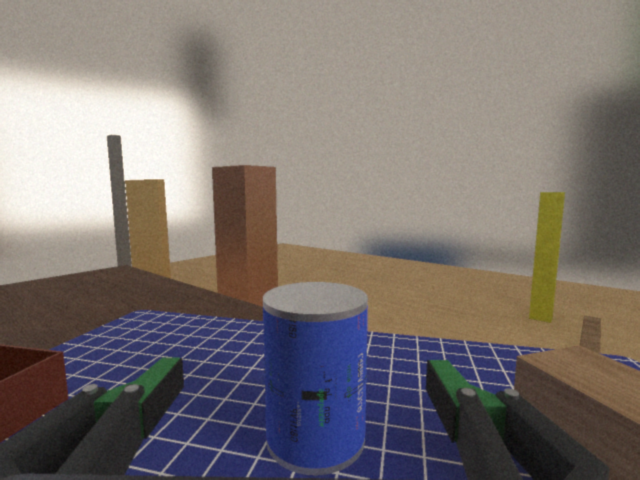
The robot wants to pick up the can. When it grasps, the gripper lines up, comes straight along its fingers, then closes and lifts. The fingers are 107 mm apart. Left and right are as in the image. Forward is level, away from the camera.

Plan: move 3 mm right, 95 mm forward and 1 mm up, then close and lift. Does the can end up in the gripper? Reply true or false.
true

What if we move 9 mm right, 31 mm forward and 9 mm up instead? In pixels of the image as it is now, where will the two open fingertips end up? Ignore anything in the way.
(221, 325) and (425, 326)

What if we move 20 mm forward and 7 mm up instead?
(198, 338) and (414, 340)
